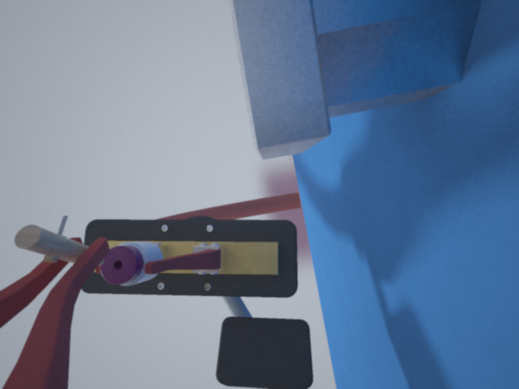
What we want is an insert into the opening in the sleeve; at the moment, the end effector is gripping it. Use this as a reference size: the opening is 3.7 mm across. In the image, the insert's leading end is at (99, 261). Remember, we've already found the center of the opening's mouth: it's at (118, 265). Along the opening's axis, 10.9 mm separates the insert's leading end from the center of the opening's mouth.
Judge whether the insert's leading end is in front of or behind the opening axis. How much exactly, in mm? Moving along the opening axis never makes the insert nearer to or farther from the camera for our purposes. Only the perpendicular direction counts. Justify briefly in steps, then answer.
Leading end at (99, 261), opening at (118, 265)
Gap along the axis ≈ 10.9 mm
Pushed straight in, it lands at (117, 259)
Its miss has a component of 0.6 px away from the viewer
Scale that way ≈ 2.38 px/mm
Offset = 0.6 / 2.38 = 0.3 mm
So: Behind, 0.3 mm
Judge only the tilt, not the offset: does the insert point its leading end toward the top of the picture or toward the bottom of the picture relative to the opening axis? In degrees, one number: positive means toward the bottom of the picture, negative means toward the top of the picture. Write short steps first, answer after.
Leading end at (99, 261)
30 mm back along its center line: (38, 240)
If it were straight, that would be at (23, 269)
The difference has a component of 28.2 px toward the top of the picture
At about 3.88 px/mm, that's 28.2 / 3.88 = 7.3 mm
Its rear end leans asin(7.3 / 30) = 14° that way, so its leading end points toward the bottom of the picture
So: 14
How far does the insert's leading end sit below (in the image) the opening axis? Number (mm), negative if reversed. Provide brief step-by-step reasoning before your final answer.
Leading end at (99, 261), opening at (118, 265)
Gap along the axis ≈ 10.9 mm
Pushed straight in, it lands at (117, 259)
Its miss has a component of 6.0 px toward the top of the picture
Scale that way ≈ 2.48 px/mm
Offset = 6.0 / 2.48 = 2.4 mm
So: -2.4
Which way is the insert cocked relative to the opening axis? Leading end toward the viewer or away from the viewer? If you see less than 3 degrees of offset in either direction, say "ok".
Away
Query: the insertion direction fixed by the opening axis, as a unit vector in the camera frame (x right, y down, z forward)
[0.06, 0.17, 0.98]
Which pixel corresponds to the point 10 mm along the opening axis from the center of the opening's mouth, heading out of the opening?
(102, 267)
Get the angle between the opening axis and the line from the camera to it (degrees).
31 degrees
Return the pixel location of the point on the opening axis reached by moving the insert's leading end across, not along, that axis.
(100, 267)
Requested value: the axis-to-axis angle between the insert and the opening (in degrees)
15 degrees
